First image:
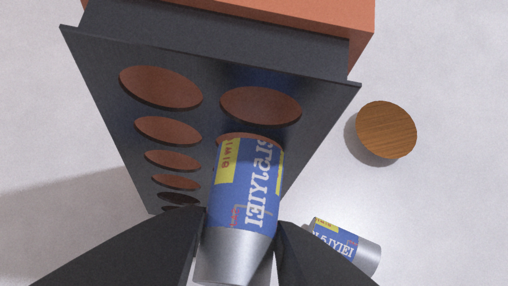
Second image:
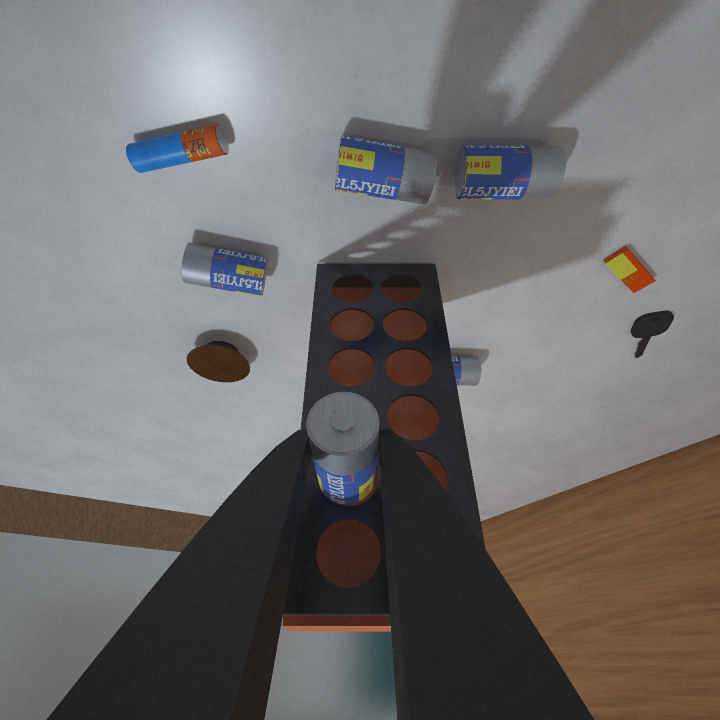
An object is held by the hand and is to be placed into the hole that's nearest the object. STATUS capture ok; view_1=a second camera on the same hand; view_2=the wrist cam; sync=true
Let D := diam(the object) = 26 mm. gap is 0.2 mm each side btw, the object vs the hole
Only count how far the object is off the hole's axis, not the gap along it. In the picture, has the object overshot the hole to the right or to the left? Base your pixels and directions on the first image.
It has overshot to the right.

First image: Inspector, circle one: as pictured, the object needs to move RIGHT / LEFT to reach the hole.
Left
